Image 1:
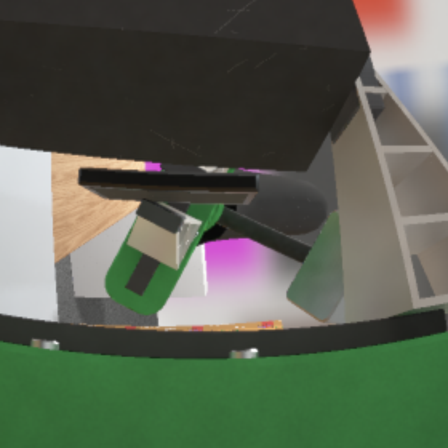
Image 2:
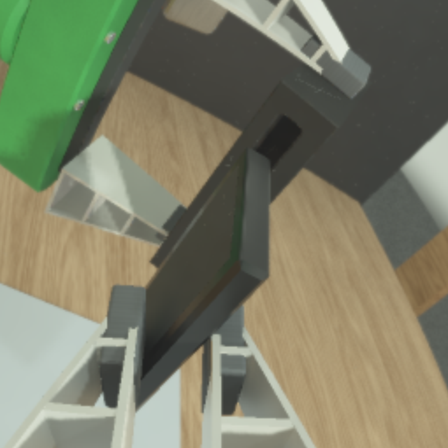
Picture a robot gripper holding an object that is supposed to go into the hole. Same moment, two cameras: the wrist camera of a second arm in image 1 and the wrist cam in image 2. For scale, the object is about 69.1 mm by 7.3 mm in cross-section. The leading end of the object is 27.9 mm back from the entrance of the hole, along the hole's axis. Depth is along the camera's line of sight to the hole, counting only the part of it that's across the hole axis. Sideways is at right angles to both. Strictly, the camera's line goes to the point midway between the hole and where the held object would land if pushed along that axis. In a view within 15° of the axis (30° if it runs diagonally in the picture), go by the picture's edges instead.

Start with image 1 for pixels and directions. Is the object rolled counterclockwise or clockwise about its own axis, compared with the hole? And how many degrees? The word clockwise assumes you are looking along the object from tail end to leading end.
0°
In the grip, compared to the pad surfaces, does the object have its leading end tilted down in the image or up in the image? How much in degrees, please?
up, 5°
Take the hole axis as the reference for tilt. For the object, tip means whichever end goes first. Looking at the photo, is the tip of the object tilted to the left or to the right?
To the left.
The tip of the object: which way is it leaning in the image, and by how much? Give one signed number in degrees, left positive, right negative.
7°
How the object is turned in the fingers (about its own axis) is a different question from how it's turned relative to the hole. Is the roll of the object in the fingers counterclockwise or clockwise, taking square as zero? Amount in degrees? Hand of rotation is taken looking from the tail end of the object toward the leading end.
clockwise, 25°
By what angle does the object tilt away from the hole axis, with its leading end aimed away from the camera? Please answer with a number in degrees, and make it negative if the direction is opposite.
-20
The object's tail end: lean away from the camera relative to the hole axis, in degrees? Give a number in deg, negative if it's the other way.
20
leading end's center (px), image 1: (166, 180)
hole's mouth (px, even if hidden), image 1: (171, 138)
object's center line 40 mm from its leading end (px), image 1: (175, 194)
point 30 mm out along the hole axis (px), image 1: (166, 182)
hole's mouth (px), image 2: (233, 194)
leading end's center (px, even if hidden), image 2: (194, 236)
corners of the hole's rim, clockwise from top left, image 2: (280, 112), (302, 131), (196, 258), (179, 244)
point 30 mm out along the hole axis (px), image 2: (191, 240)
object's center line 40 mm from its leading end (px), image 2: (175, 340)
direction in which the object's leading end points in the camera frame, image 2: [0.13, -0.73, 0.67]
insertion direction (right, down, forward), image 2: [0.48, -0.61, 0.63]
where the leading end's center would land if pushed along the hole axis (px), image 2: (233, 194)
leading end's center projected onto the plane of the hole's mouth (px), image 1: (171, 138)
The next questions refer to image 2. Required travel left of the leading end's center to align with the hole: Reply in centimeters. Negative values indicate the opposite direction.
0.0
